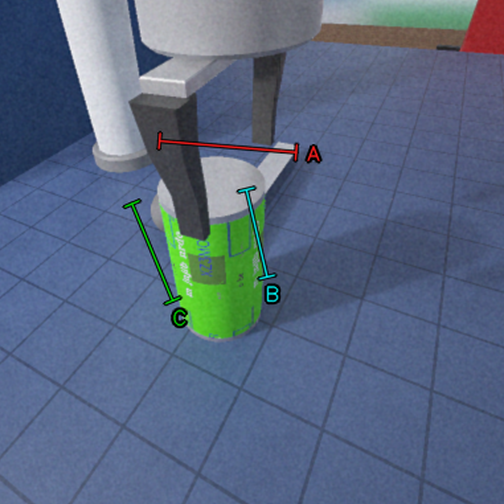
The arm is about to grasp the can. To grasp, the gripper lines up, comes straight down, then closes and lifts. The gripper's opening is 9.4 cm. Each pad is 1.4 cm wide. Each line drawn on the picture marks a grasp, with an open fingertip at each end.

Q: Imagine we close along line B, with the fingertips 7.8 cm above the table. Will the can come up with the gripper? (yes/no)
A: no
